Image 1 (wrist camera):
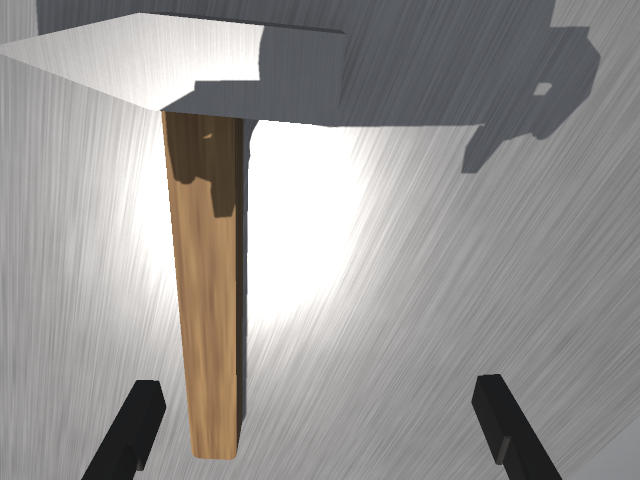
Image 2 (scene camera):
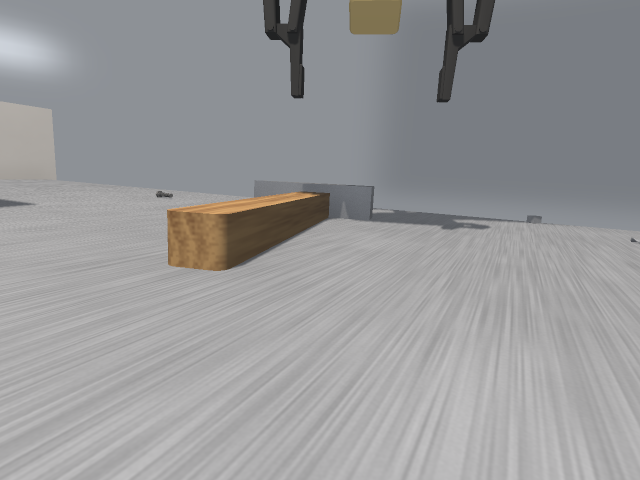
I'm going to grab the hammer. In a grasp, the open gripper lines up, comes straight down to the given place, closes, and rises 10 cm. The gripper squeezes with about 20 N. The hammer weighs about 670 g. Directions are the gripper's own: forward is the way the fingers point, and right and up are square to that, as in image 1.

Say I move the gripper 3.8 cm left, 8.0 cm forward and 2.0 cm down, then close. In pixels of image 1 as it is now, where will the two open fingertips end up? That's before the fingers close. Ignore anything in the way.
(144, 288) and (333, 285)

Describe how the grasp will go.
It swings in the fingers, since they grip too far from its center of mass.

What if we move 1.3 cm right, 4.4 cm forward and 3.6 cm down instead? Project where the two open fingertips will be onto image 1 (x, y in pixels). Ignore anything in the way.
(243, 368) and (456, 364)

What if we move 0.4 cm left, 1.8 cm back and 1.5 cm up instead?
(108, 410) and (491, 404)

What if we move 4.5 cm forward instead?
(199, 300) and (435, 296)
